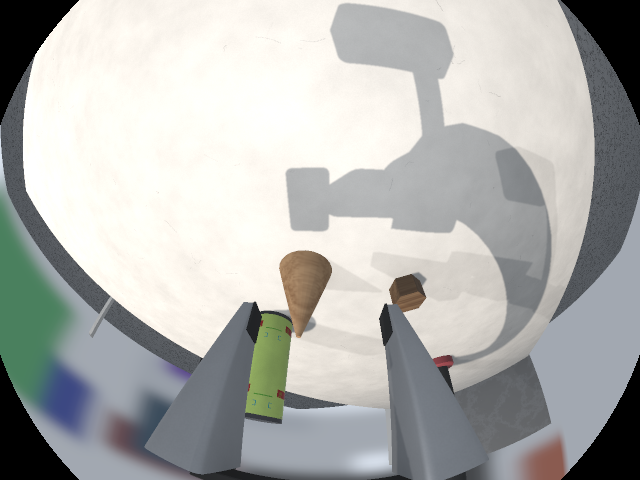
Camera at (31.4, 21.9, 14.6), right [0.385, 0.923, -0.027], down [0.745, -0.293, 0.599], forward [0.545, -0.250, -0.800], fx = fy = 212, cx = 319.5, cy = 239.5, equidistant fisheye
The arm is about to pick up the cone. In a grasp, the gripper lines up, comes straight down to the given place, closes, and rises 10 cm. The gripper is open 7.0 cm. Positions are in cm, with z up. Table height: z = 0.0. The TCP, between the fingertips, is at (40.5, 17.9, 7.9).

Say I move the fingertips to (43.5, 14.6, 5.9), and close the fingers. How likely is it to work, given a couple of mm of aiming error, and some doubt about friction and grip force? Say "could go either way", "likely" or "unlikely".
likely
